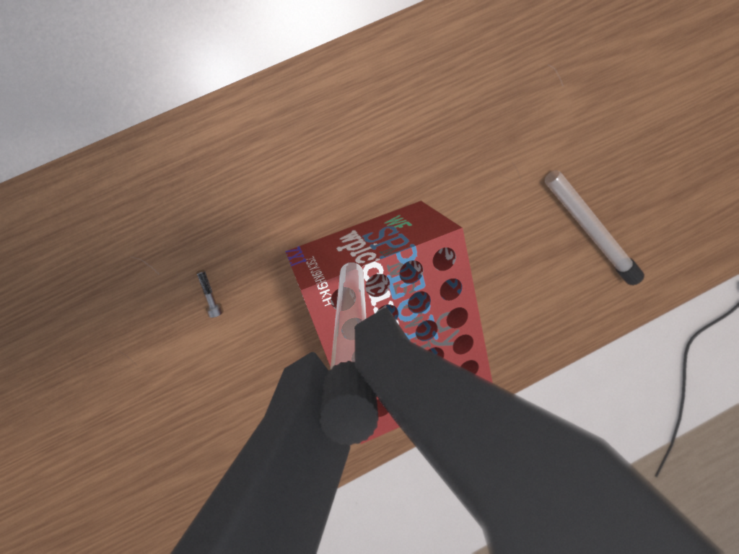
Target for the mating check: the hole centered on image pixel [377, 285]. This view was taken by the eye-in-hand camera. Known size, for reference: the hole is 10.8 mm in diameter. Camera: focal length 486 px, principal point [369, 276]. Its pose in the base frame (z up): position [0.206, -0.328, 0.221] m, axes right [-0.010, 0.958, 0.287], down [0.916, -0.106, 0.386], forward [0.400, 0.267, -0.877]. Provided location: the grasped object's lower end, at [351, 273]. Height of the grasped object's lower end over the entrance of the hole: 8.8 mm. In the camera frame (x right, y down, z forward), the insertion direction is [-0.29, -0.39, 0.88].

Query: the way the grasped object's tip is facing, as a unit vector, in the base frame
[0.11, 0.26, -0.96]
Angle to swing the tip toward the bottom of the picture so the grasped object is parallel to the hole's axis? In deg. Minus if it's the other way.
-6
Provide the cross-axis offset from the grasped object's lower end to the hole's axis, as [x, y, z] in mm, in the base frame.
[10.7, 13.4, 0.0]
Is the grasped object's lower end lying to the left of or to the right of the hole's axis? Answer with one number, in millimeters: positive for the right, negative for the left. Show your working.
Tip at [351, 273], hole at [377, 285]
Gap along the axis ≈ 8.8 mm
Pushed straight in, it lands at [346, 264]
Its miss has a component of 31.7 px to the left
Scale that way ≈ 2.38 px/mm
Offset = 31.7 / 2.38 = 13.3 mm
So: -13.3
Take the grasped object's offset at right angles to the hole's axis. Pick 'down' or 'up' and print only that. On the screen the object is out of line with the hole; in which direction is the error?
up
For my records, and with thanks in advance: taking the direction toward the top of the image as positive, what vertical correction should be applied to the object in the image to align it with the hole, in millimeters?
-10.9 mm
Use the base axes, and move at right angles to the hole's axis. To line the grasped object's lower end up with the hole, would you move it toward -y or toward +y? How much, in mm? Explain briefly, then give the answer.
Move to the right ≈ 13.3 mm, along [-0.01, 1.00, 0.00]
Move toward the bottom of the picture ≈ 10.9 mm, along [1.00, 0.01, 0.00]
y: 13.3 × 1.0 + 10.9 × 0.01 = 13.4 mm
So: +y, 13.4 mm
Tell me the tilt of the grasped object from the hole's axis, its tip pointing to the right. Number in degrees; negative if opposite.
15
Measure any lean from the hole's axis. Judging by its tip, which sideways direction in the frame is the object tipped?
Right
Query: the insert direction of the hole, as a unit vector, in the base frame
[0.00, 0.00, -1.00]
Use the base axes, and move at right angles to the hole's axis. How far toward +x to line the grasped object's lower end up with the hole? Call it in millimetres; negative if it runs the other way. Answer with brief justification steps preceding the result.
Move to the right ≈ 13.3 mm, along [-0.01, 1.00, 0.00]
Move toward the bottom of the picture ≈ 10.9 mm, along [1.00, 0.01, 0.00]
x: 13.3 × -0.01 + 10.9 × 1.0 = 10.8 mm
So: 10.8
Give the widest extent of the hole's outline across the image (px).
26 px
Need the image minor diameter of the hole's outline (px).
22 px
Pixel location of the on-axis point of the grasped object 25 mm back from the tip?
[351, 294]
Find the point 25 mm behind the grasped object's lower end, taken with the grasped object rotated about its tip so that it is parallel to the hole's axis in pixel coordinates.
[370, 301]
